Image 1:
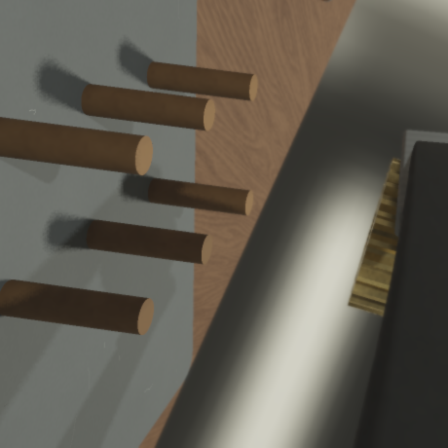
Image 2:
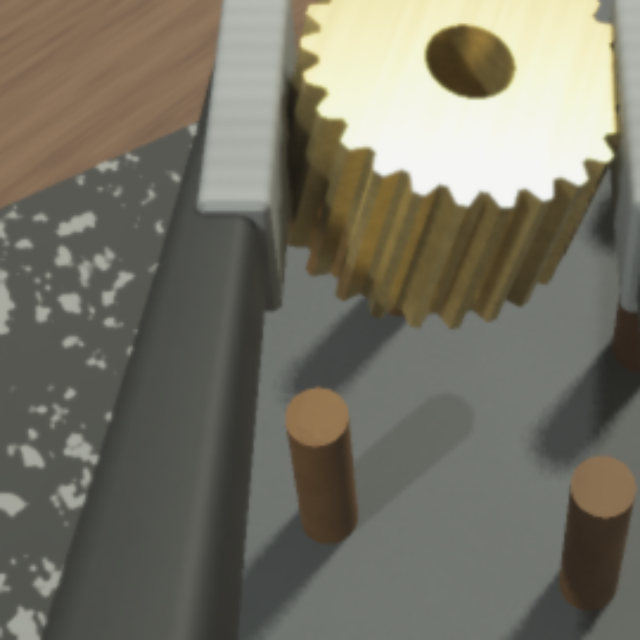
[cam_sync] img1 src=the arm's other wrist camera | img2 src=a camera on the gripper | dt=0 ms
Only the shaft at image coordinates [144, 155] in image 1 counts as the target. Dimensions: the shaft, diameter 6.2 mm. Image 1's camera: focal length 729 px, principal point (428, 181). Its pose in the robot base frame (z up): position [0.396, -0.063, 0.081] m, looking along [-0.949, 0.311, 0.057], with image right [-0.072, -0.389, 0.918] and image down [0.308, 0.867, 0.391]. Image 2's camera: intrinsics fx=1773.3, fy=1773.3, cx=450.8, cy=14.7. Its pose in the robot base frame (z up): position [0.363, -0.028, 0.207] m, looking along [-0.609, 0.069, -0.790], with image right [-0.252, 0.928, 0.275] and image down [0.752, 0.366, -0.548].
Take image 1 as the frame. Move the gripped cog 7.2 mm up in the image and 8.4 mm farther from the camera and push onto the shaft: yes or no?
No. That move goes the wrong way. Tilt the gripped cog's rear end 10° up in the image and 7° closer to the camera, pivoting on its leading end. Move the gripped cog 7.2 mm up in the image and 8.4 mm closer to the camera. Then slide it straight on.
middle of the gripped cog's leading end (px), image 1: (370, 231)
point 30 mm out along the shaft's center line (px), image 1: (333, 180)
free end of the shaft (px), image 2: (316, 416)
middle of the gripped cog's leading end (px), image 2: (423, 191)
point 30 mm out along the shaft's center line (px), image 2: (296, 255)
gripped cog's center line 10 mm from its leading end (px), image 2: (448, 122)
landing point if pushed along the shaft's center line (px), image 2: (427, 392)
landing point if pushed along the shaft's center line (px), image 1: (158, 202)

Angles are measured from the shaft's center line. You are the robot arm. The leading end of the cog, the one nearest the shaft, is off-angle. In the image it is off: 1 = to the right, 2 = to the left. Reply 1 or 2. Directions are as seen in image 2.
2
